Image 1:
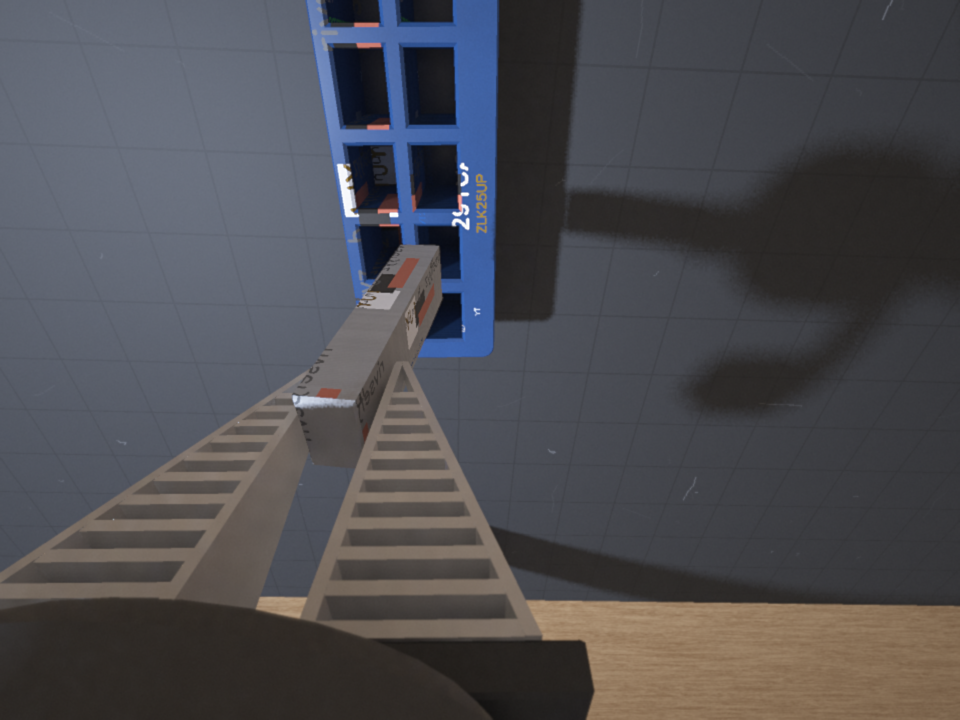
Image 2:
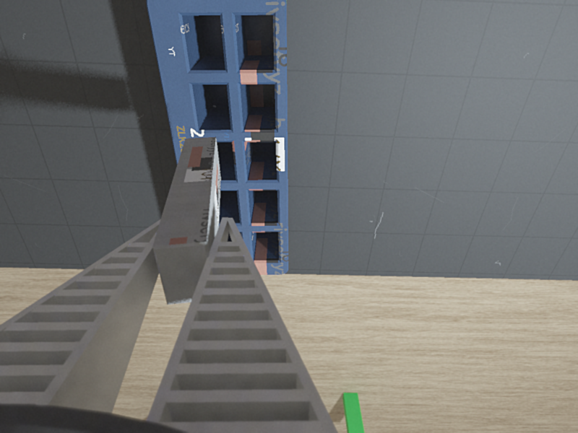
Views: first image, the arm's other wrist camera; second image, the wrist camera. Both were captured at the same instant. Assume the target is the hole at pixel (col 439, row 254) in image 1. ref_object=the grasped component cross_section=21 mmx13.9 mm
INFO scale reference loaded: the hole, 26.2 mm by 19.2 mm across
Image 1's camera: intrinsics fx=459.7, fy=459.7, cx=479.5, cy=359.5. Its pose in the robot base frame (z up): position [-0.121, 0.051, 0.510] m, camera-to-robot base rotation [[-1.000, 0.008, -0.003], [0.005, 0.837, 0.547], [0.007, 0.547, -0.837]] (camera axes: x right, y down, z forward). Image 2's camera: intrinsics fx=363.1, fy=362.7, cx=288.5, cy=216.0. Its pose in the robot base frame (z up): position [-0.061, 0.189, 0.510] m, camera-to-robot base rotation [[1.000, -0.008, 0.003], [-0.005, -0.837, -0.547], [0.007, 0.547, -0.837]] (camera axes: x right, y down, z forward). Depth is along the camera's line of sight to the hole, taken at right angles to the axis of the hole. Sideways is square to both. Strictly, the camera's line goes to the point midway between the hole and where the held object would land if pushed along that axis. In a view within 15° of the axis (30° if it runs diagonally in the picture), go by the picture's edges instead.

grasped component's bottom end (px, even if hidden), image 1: (422, 271)
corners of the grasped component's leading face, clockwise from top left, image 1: (403, 245), (437, 246), (441, 296), (408, 294)
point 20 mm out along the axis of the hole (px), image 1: (436, 270)
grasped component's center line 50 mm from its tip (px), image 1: (382, 344)
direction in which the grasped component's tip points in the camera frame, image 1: [0.13, -0.57, 0.81]
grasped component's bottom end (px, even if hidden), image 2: (203, 158)
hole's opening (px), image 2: (211, 108)
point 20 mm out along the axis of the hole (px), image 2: (205, 120)
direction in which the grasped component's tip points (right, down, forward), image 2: [-0.14, -0.51, 0.85]
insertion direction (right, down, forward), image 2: [-0.01, -0.55, 0.84]
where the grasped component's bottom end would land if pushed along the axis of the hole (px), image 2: (218, 126)
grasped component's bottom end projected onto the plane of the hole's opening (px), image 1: (432, 232)
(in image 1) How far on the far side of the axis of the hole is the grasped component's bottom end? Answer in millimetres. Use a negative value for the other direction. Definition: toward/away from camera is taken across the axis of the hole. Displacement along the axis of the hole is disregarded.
-9.2
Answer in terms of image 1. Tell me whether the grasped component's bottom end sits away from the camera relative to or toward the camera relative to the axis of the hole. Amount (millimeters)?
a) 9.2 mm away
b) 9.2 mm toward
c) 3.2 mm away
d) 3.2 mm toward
b
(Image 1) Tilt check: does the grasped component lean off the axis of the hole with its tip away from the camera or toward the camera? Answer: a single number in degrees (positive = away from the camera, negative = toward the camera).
-4
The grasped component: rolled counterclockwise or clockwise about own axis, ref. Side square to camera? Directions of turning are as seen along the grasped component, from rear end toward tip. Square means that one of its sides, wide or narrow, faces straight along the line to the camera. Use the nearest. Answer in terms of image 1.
counterclockwise
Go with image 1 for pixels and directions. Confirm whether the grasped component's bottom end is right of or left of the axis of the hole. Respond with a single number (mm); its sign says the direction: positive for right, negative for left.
-5.3
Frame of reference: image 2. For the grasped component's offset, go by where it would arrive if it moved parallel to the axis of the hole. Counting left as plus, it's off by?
-7.7 mm
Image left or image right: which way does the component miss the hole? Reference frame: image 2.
Image right
